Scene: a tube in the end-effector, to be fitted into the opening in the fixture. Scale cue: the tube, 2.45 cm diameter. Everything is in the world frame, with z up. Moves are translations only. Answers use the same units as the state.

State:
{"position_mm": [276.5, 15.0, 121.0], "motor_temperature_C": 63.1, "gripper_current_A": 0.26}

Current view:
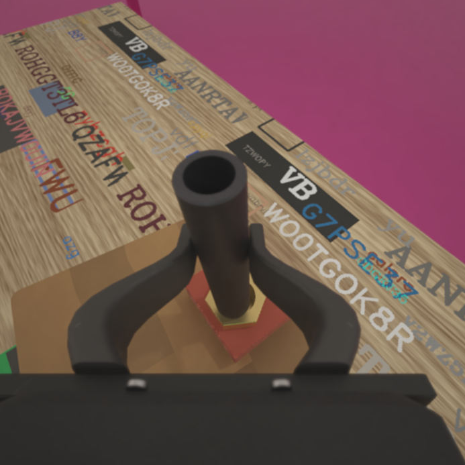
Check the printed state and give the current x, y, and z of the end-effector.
[276.5, 15.0, 121.0]

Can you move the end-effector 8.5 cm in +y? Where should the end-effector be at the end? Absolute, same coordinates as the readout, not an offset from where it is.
[276.5, 100.0, 121.0]
